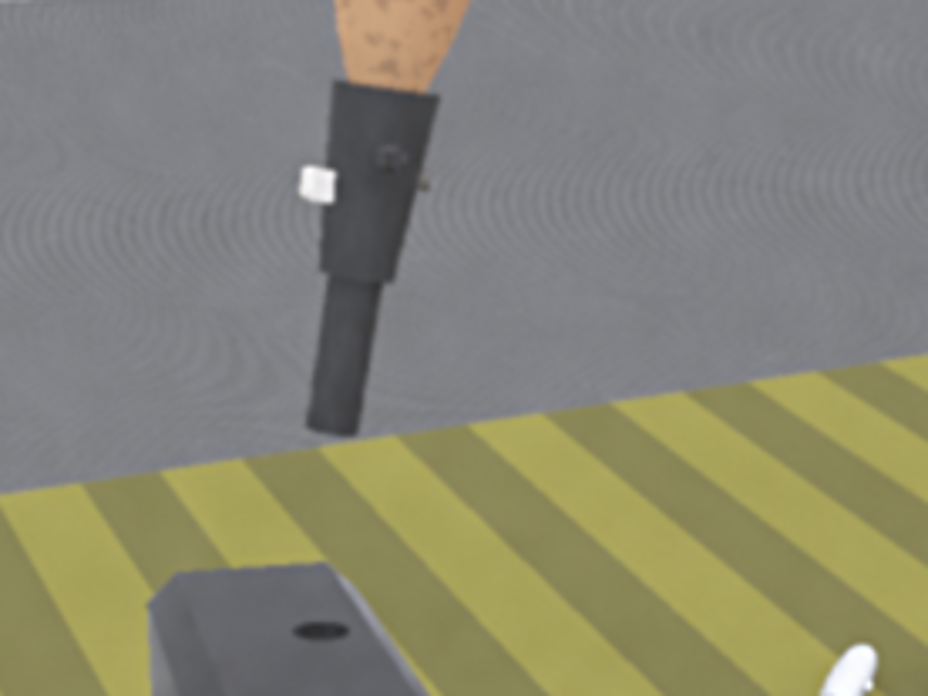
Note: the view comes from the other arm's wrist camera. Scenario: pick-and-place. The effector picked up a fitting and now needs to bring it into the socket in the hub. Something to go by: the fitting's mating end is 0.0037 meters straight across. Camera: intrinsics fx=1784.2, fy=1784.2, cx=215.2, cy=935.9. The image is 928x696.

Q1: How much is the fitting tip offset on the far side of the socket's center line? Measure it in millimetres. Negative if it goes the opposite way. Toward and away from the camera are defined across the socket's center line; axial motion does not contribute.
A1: -1.3

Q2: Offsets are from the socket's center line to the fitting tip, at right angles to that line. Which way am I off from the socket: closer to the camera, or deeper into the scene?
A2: Closer to the camera.

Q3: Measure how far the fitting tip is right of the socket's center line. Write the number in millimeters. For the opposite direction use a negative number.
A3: 0.7

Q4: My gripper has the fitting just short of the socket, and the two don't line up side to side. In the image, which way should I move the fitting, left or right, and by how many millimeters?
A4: Left, 0.7 mm

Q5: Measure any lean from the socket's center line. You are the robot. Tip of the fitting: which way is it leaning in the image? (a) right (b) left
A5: b

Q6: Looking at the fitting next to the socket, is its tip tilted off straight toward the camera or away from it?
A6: Its tip is tilted off toward the camera.

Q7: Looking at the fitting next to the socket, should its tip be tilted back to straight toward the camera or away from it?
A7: Its tip should be tilted back away from the camera.
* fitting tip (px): (331, 430)
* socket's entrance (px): (321, 631)
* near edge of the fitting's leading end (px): (331, 435)
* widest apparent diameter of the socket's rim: 58 px
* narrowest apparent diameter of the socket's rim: 19 px
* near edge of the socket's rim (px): (321, 640)
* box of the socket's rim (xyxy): [292, 621, 350, 640]
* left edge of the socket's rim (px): (292, 631)
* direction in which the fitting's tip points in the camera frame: [-0.13, 0.89, 0.44]
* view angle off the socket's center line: 71.0°
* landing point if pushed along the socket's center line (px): (330, 637)
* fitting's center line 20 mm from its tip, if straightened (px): (333, 103)
